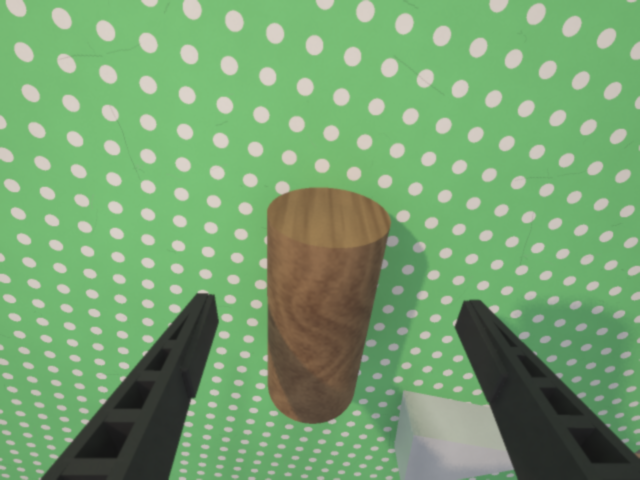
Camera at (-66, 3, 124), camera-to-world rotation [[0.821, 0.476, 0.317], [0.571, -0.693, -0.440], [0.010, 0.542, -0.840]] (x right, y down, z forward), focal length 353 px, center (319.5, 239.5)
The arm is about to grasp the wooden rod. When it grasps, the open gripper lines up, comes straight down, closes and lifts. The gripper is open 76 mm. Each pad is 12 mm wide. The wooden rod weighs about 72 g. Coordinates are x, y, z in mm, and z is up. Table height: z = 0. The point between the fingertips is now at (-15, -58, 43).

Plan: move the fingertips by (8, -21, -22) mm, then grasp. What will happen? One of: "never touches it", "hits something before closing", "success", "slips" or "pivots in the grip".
success
